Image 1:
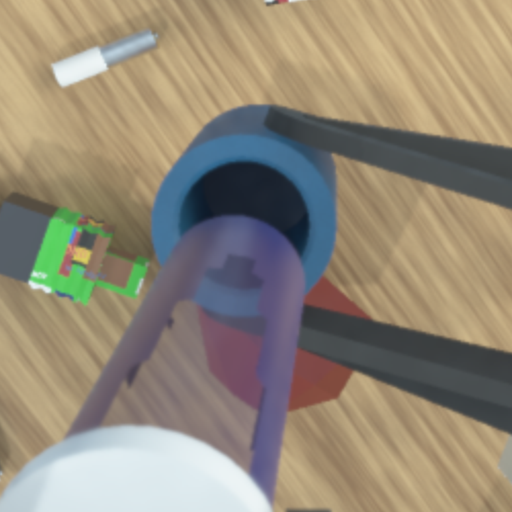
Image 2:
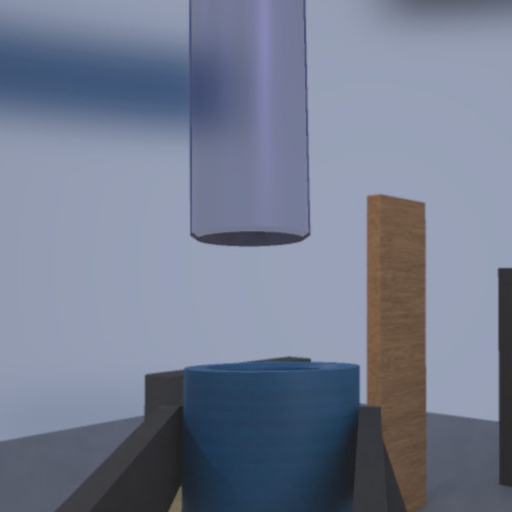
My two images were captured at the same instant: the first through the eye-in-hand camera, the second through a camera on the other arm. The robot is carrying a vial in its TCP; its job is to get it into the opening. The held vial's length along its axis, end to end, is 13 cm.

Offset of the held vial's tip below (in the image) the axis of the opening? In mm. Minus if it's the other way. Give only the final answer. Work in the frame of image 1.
+5.5
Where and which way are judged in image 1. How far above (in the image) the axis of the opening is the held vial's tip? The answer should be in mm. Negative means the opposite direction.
-5.5
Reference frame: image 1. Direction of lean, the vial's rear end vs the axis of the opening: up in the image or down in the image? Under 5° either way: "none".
none
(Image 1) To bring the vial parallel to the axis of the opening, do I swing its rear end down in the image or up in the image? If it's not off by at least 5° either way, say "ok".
ok
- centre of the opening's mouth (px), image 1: [243, 226]
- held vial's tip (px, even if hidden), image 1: [234, 283]
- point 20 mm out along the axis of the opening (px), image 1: [237, 245]
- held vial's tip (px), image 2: [251, 239]
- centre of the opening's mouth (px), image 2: [273, 366]
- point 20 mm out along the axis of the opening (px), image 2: [274, 281]
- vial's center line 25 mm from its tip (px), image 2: [250, 136]
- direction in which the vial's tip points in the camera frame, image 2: [0.03, 0.99, -0.10]
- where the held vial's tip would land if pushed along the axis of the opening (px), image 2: [250, 367]
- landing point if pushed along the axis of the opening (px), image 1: [244, 251]
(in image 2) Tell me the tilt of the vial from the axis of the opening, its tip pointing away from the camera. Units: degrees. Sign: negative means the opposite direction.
-1
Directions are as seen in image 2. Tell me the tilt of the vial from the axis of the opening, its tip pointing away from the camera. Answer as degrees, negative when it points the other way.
-1
